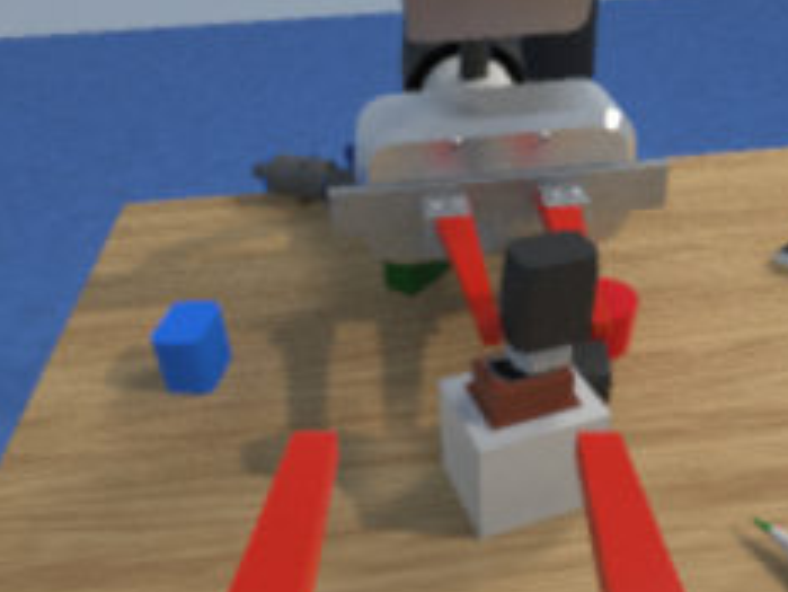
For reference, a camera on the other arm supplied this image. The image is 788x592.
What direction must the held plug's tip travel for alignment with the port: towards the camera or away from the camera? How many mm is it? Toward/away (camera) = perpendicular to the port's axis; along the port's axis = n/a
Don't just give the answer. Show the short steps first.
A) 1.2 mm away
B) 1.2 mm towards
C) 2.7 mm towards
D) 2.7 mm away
Bottom at [541, 358], port at [522, 365]
Gap along the axis ≈ 0.6 mm
Pushed straight in, it lands at [541, 360]
Its miss has a component of 5.3 px away from the camera
Scale that way ≈ 1.96 px/mm
Offset = 5.3 / 1.96 = 2.7 mm
Answer: C
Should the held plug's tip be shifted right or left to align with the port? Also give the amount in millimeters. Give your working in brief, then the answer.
Bottom at [541, 358], port at [522, 365]
Gap along the axis ≈ 0.6 mm
Pushed straight in, it lands at [541, 360]
Its miss has a component of 18.6 px right
Scale that way ≈ 3.24 px/mm
Offset = 18.6 / 3.24 = 5.7 mm
Answer: 5.7 mm left
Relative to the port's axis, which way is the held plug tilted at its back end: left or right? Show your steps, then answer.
Bottom at [541, 358]
30 mm back along its center line: [549, 277]
If it were straight, that would be at [544, 275]
The difference has a component of 4.7 px right
At about 3.49 px/mm, that's 4.7 / 3.49 = 1.3 mm
Its back end leans asin(1.3 / 30) = 2° that way, so its bottom points left
Answer: Right
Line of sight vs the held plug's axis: 52 deg
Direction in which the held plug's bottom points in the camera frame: [-0.01, 0.79, 0.61]
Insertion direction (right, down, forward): [0.03, 0.81, 0.59]
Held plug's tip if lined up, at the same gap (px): [522, 363]
